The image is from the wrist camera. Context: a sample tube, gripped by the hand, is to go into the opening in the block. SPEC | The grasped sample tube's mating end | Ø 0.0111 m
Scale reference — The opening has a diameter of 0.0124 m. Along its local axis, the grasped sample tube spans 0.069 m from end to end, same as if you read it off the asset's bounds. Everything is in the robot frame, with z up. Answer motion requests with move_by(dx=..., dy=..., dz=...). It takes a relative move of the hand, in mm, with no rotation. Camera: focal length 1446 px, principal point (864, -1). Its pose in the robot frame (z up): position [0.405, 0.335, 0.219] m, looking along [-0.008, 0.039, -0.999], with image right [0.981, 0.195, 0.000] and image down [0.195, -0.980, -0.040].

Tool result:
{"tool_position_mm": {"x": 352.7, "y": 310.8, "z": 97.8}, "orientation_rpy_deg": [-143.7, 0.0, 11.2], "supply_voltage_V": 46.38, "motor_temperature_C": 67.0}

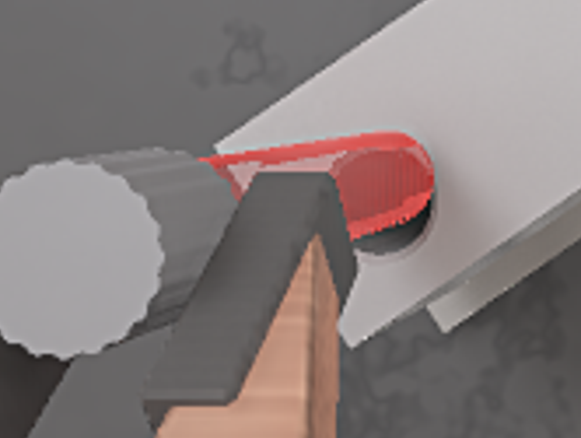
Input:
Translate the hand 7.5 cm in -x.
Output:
move_by(dx=-75.0, dy=0.0, dz=0.0)
